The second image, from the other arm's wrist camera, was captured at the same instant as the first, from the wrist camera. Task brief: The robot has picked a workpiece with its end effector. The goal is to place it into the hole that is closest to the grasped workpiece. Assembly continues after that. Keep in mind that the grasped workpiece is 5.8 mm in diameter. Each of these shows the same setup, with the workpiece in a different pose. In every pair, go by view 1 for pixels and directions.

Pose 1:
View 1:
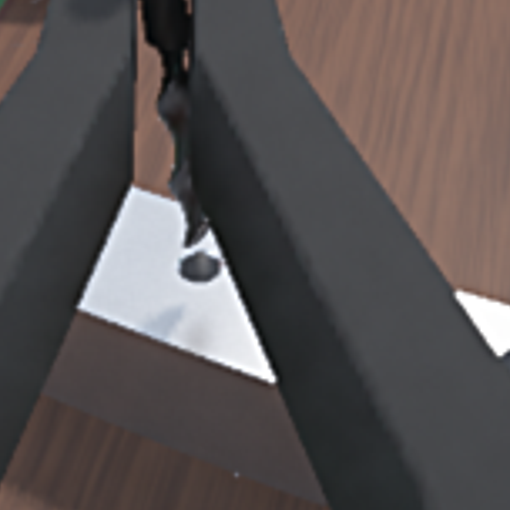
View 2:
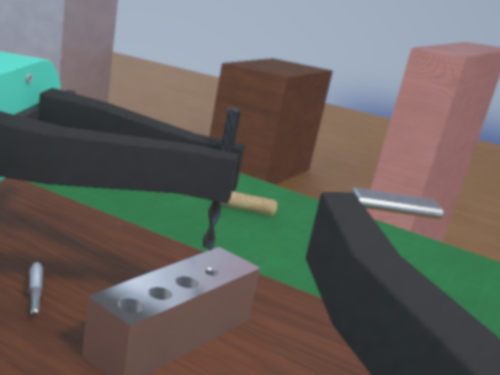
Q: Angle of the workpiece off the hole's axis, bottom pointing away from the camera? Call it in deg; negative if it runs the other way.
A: 0

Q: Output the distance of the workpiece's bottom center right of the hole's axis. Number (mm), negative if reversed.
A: 0

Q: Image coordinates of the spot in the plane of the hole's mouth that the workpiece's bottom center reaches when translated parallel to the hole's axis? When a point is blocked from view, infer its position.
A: (197, 285)

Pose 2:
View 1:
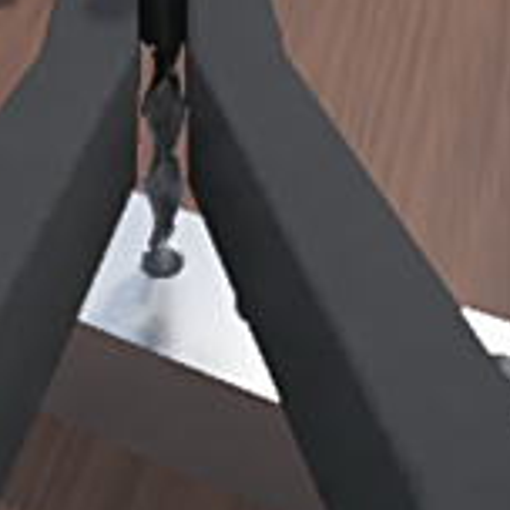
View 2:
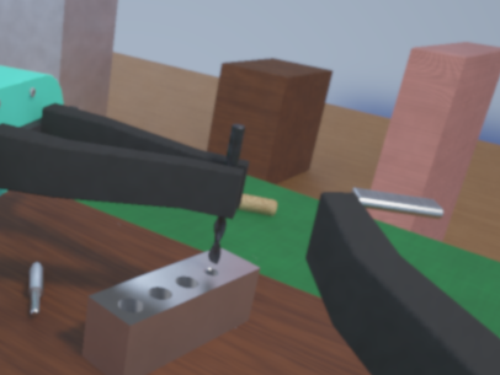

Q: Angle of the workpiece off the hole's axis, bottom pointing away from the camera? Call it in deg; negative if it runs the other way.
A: 0

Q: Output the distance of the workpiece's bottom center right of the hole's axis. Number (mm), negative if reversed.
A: 0

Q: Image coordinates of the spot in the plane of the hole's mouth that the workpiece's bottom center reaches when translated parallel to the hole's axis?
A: (161, 260)

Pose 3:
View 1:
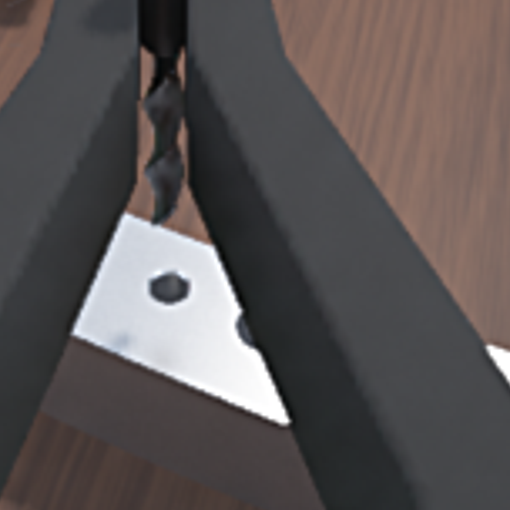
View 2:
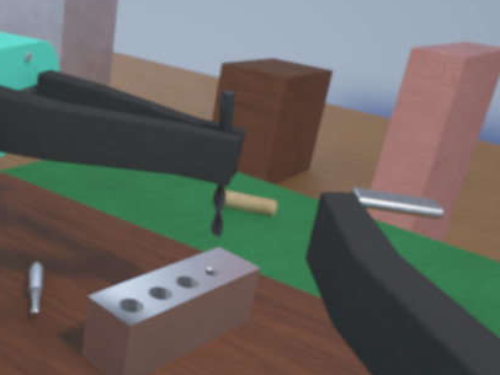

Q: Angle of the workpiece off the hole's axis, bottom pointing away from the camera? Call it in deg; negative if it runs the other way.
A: 6

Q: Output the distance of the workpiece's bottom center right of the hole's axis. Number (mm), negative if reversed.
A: -1

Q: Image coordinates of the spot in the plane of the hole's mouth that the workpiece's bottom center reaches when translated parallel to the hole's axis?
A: (163, 291)
